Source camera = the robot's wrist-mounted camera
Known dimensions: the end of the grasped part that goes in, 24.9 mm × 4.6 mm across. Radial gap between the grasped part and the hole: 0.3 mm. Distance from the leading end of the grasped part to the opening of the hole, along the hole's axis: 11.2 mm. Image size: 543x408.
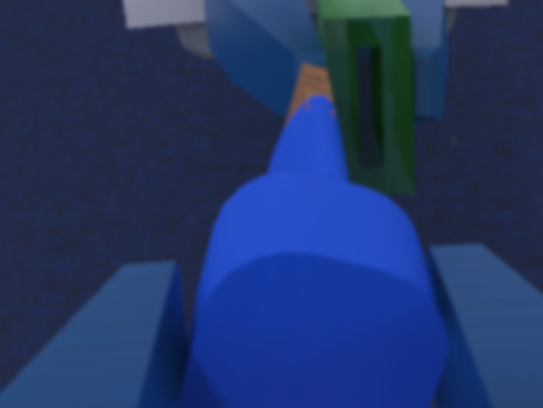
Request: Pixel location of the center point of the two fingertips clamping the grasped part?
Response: [306, 310]
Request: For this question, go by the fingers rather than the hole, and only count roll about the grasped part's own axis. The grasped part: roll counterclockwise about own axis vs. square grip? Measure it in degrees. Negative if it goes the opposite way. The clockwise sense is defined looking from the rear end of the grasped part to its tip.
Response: -19
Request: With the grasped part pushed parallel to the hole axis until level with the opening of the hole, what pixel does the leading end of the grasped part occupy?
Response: [295, 110]
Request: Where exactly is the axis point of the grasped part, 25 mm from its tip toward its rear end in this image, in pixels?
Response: [299, 170]
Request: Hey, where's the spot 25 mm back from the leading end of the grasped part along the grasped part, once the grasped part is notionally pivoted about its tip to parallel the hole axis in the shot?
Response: [299, 170]
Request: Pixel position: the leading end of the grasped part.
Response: [296, 126]
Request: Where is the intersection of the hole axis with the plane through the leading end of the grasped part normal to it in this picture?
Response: [375, 124]
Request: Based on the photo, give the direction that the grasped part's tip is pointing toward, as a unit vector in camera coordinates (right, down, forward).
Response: [-0.01, -0.45, 0.90]
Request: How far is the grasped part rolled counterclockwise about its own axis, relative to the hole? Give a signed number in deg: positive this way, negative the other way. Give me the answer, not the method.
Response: -19
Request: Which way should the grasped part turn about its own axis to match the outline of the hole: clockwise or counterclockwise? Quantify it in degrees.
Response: counterclockwise, 19°
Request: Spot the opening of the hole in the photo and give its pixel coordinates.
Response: [370, 108]
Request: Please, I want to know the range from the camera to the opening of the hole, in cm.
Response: 19.7 cm
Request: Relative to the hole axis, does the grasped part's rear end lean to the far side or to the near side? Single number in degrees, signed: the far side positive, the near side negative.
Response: 0
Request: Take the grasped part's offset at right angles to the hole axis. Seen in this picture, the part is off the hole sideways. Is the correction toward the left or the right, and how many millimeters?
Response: Toward the right, 15 mm
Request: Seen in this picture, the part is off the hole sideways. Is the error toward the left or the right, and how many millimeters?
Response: Toward the left, 15 mm
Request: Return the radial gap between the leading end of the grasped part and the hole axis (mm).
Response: 15 mm
